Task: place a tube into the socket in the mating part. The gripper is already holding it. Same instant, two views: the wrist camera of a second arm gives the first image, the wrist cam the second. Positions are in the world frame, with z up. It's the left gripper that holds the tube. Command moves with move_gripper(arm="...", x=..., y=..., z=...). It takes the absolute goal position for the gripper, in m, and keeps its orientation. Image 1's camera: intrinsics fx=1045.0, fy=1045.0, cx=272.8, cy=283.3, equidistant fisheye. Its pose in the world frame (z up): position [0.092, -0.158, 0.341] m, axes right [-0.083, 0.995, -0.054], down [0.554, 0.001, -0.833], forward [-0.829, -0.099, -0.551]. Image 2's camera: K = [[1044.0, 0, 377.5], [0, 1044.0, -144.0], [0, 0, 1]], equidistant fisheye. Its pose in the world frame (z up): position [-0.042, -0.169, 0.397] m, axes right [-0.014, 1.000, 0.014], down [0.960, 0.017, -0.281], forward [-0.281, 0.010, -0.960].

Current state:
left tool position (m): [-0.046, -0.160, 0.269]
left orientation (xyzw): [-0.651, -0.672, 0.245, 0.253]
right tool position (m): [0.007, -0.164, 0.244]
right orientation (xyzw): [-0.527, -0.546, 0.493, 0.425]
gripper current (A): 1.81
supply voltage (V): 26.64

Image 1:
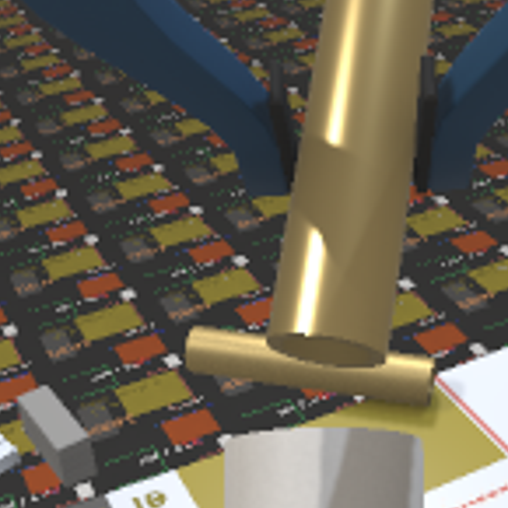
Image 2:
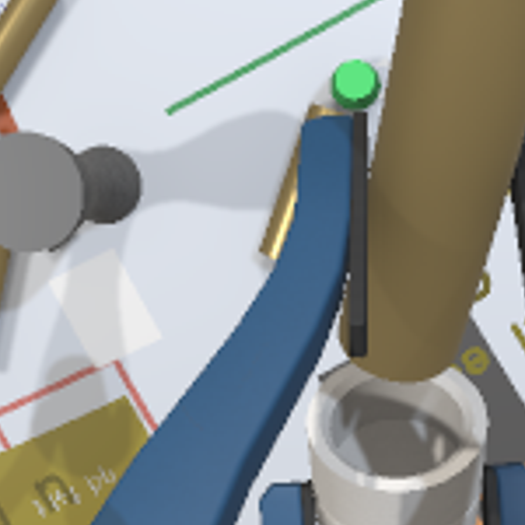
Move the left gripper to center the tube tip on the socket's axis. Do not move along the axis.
move_gripper(arm="left", x=-0.043, y=-0.160, z=0.272)
